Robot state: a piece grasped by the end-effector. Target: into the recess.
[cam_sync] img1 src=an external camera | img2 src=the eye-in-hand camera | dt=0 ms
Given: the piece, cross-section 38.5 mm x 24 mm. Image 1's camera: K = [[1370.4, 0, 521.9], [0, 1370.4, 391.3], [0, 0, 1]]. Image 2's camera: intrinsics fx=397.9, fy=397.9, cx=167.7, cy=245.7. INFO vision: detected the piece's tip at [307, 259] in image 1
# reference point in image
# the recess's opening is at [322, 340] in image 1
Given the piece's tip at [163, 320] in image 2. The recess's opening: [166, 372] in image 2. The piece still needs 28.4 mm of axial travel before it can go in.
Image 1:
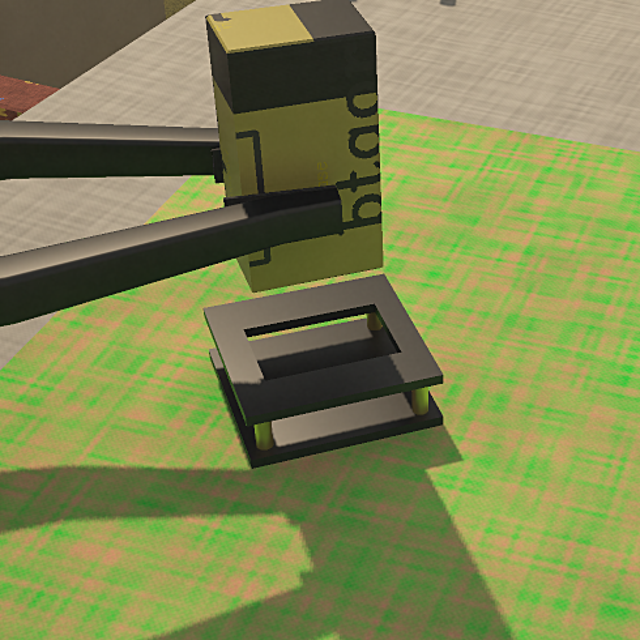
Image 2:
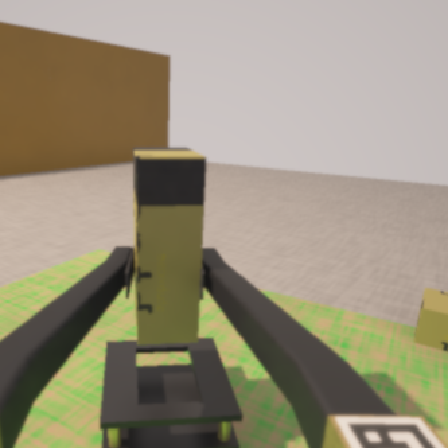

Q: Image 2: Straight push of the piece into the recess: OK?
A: No. Move the piece 1.7 mm right and 2.4 mm to the far side. Then guide it straight in.
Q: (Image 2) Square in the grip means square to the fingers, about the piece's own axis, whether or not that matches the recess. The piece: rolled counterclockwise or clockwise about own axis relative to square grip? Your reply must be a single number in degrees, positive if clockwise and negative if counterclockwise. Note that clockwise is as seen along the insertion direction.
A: -6
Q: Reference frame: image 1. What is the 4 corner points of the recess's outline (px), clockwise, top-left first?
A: [243, 329], [374, 303], [401, 352], [265, 380]
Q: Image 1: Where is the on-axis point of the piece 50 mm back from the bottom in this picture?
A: [295, 102]
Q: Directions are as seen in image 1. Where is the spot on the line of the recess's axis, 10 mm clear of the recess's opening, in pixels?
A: [320, 313]
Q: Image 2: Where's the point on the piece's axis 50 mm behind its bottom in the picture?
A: [164, 208]
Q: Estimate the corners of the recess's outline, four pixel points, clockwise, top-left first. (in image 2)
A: [136, 348], [188, 346], [202, 401], [138, 404]
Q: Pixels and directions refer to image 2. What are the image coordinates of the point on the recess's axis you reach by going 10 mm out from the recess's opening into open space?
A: [166, 353]
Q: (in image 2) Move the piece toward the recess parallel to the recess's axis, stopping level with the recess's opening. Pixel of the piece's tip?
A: [162, 375]
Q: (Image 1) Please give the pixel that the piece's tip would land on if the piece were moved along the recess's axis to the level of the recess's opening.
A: [313, 338]
